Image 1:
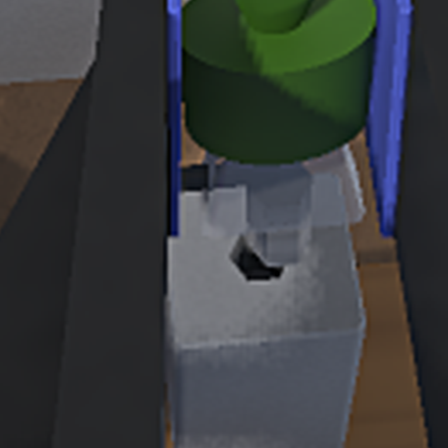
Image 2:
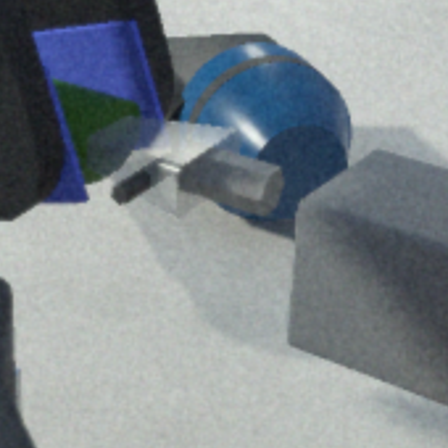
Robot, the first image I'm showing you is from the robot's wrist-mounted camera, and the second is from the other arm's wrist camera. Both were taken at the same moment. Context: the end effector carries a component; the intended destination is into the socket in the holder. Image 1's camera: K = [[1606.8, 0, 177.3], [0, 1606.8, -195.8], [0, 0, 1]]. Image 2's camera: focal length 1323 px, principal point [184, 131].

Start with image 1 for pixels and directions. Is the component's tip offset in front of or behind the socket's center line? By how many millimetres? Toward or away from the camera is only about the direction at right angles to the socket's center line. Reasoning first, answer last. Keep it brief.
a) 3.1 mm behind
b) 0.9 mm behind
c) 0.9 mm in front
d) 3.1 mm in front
Image 1: tip at [279, 241], socket at [260, 255]
Image 2: tip at [272, 192], socket at [332, 244]
Let g be the gap along the axis, d the offset away from image 1's camera, and s the offset to the right in image 1
s ≈ 1.7 mm
In image 1 it looks 1.3 mm out along the axis: 0.48 g + 0.88 d - 0.01 s = 1.3
In image 2 it looks 8.0 mm out along the axis: 0.92 g - 0.26 d - 0.29 s = 8.0
Solving: g = 8.4 mm, d = -3.1 mm
=> d
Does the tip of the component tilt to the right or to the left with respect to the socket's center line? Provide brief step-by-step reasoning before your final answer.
Tip at [279, 241]
30 mm back along its center line: [276, 57]
If it were straight, that would be at [297, 49]
The difference has a component of 20.2 px to the left
At about 12.85 px/mm, that's 20.2 / 12.85 = 1.6 mm
Its back end leans asin(1.6 / 30) = 3° that way, so its tip points to the right
=> Right
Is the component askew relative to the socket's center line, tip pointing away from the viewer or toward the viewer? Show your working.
If it were straight, the component would be seen about 29° from end-on
It's seen about 27° from end-on
Its back end leans 29 - 27 = 2° toward the viewer, so its tip points away from the viewer
=> Away
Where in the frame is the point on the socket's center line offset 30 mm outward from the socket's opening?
[273, 76]
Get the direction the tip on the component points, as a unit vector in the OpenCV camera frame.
[0.06, 0.68, 0.73]
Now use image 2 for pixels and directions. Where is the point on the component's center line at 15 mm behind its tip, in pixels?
[158, 156]
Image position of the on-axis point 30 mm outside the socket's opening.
[110, 170]
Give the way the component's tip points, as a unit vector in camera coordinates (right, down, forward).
[0.86, 0.25, -0.45]
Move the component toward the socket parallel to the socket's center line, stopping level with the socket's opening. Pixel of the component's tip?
[339, 213]
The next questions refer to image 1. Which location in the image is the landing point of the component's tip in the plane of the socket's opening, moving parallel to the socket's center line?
[275, 285]
